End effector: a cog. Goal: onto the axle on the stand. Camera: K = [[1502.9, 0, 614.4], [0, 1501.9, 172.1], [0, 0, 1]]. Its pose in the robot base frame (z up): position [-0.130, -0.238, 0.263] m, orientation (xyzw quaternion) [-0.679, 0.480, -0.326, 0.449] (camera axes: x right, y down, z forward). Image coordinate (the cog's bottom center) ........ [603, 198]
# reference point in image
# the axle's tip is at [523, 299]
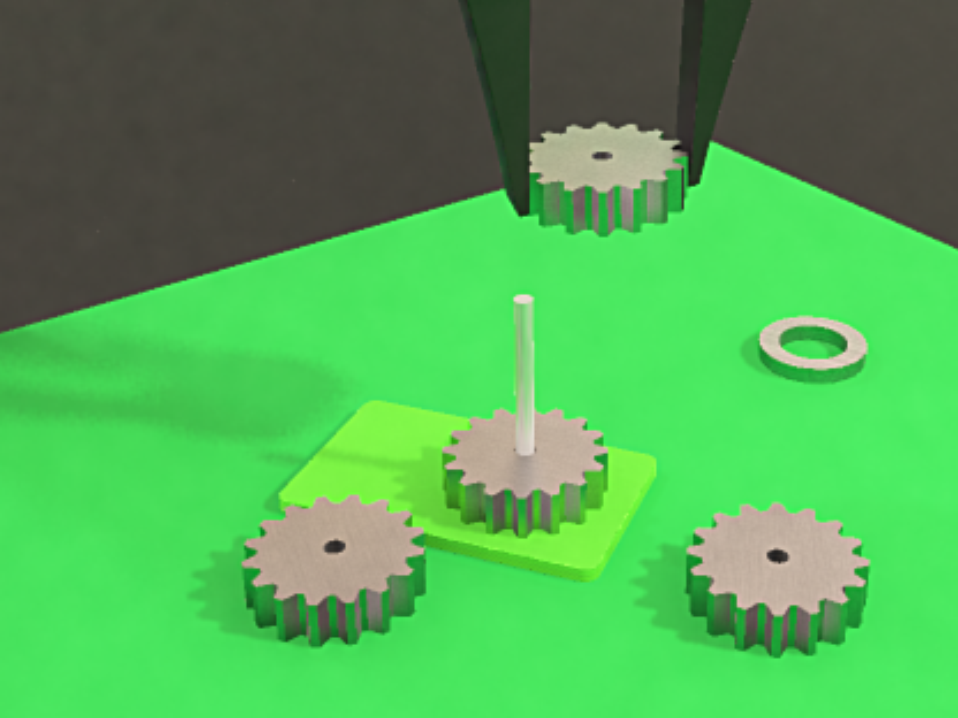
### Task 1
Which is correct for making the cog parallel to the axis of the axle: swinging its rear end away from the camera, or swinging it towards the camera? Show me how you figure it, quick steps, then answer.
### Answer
If it were straight, the cog would be seen about 66° from end-on
It's seen about 64° from end-on
Its rear end leans 66 - 64 = 2° towards the camera, so its bottom points away from the camera
Answer: Away
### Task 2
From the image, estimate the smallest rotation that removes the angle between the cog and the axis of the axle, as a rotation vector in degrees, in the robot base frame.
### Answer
[1, 2, 0]
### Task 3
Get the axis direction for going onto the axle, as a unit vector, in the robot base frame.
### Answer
[0.00, 0.00, -1.00]
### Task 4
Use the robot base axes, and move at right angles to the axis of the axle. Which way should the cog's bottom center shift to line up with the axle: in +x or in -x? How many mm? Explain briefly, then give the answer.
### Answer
Move right ≈ -23.3 mm, along [0.36, -0.93, 0.00]
Move away from the camera ≈ -22.6 mm, along [0.93, 0.36, 0.00]
x: -23.3 × 0.36 + -22.6 × 0.93 = -29.4 mm
Answer: -x, 29.4 mm
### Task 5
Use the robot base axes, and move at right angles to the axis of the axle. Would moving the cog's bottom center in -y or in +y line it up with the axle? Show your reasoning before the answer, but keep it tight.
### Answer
Move right ≈ -23.3 mm, along [0.36, -0.93, 0.00]
Move away from the camera ≈ -22.6 mm, along [0.93, 0.36, 0.00]
y: -23.3 × -0.93 + -22.6 × 0.36 = 13.5 mm
Answer: +y
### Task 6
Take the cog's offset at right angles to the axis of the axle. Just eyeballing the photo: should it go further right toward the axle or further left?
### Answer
It should go further left.
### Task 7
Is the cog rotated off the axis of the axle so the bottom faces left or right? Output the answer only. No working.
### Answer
Right
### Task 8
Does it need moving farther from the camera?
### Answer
No.
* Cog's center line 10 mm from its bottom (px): [602, 167]
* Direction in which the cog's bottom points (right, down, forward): [0.02, 0.91, 0.42]
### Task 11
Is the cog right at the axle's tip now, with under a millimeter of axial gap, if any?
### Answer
No
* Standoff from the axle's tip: 21.7 mm
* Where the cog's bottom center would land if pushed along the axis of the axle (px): [602, 264]
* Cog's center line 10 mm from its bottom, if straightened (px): [603, 167]
